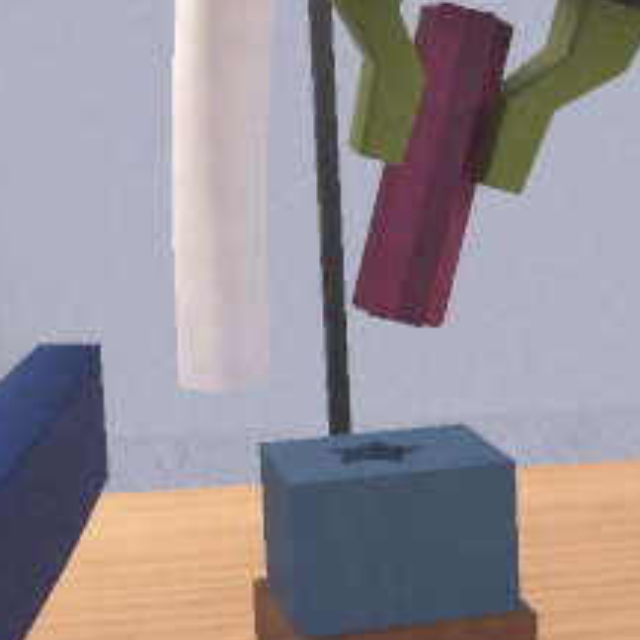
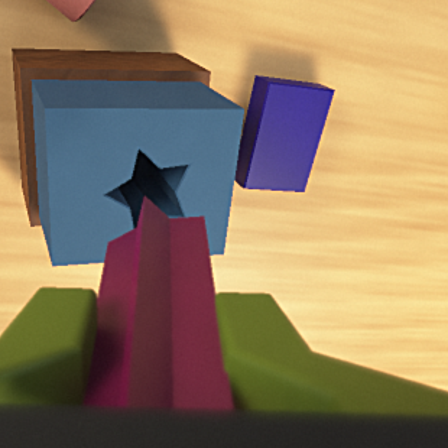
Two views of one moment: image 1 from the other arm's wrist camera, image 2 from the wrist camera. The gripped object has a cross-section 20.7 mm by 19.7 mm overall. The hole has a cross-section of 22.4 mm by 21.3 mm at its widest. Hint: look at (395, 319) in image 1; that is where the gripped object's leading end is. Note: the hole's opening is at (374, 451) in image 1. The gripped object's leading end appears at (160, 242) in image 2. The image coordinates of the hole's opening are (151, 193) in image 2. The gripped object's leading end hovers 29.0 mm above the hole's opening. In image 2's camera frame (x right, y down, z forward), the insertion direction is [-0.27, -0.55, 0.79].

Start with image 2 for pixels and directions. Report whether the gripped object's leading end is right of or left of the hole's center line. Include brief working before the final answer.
Tip at (160, 242), hole at (151, 193)
Gap along the axis ≈ 29.0 mm
Pushed straight in, it lands at (128, 192)
Its miss has a component of 22.5 px left
Scale that way ≈ 3.86 px/mm
Offset = 22.5 / 3.86 = 5.8 mm
Final answer: left

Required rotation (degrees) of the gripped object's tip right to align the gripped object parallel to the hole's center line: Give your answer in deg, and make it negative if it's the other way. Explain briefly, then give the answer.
Tip at (160, 242)
50 mm back along its center line: (157, 396)
If it were straight, that would be at (256, 392)
The difference has a component of 95.9 px left
At about 6.91 px/mm, that's 95.9 / 6.91 = 13.9 mm
Its back end leans asin(13.9 / 50) = 16° that way, so its tip points right
Final answer: -16

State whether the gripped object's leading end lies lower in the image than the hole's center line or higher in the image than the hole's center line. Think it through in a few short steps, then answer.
Tip at (160, 242), hole at (151, 193)
Gap along the axis ≈ 29.0 mm
Pushed straight in, it lands at (128, 192)
Its miss has a component of 2.6 px up in the image
Scale that way ≈ 3.81 px/mm
Offset = 2.6 / 3.81 = 0.7 mm
Final answer: higher
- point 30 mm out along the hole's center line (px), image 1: (368, 316)
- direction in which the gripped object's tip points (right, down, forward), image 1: [-0.23, 0.97, 0.05]
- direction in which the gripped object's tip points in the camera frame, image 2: [0.01, -0.56, 0.83]
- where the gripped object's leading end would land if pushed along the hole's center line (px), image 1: (401, 449)

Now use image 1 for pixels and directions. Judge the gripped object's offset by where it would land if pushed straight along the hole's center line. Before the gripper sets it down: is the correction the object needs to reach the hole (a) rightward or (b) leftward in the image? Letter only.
b

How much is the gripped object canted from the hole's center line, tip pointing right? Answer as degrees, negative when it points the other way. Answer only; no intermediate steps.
-16

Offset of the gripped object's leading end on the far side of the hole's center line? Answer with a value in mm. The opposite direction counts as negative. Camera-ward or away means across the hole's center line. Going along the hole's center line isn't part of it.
1.0

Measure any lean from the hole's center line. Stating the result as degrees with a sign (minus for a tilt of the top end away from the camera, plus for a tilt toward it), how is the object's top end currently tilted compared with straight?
-4°

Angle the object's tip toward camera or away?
away
